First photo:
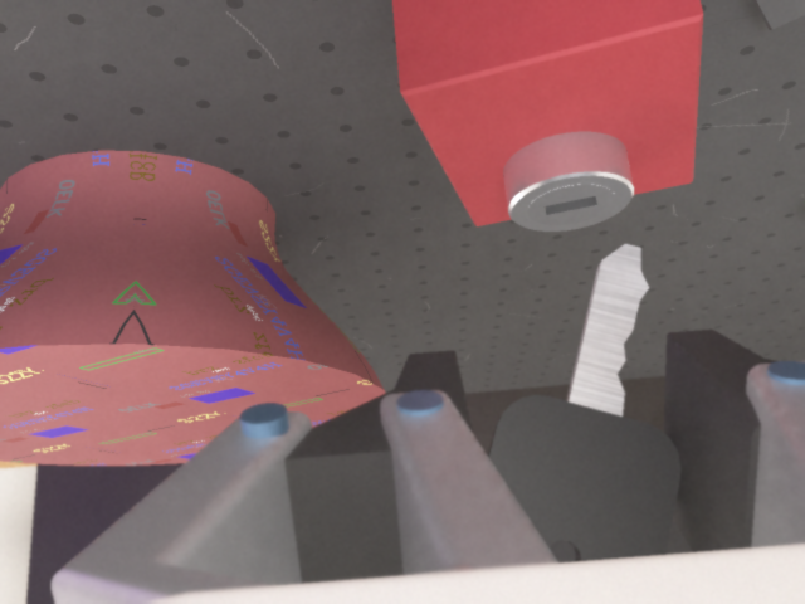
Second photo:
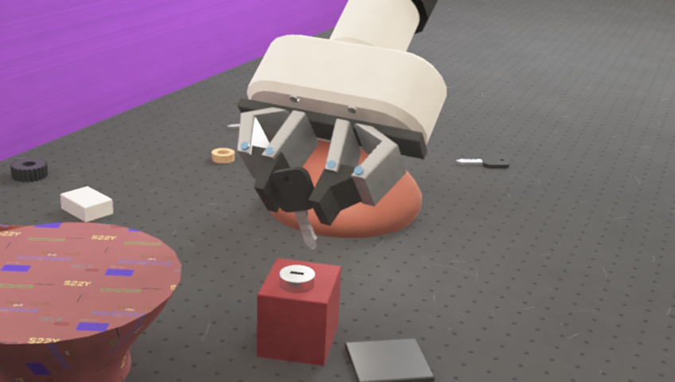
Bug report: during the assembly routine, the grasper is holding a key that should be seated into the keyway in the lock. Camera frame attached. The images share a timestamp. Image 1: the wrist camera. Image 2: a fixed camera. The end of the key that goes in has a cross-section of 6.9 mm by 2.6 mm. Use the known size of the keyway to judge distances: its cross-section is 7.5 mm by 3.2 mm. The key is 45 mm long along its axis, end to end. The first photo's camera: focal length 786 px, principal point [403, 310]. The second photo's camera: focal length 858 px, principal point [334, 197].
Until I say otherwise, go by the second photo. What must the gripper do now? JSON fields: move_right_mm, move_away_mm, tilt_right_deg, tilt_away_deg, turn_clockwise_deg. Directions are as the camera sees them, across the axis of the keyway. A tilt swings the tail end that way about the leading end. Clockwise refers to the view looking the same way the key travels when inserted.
{"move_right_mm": -8.4, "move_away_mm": -6.5, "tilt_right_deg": 20, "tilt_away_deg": -5, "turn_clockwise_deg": -16}

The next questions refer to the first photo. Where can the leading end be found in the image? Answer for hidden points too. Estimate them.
[630, 249]

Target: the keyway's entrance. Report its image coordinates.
[570, 205]

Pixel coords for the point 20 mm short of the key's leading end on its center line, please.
[597, 395]

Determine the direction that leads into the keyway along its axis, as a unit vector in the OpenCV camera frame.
[-0.08, -0.94, 0.34]

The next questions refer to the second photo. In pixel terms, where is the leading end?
[314, 247]

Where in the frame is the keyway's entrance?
[297, 273]

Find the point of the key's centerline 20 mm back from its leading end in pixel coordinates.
[302, 213]

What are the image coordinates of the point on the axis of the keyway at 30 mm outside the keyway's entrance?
[298, 220]

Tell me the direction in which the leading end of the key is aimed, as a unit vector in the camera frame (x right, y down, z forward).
[0.31, 0.90, 0.30]

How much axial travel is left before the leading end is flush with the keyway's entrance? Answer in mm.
11.7 mm

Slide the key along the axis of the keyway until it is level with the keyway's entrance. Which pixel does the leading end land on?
[313, 267]

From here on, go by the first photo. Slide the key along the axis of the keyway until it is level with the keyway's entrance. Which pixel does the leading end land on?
[616, 170]

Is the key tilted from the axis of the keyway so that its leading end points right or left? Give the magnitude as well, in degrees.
21.0 deg right

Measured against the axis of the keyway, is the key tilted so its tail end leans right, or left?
left
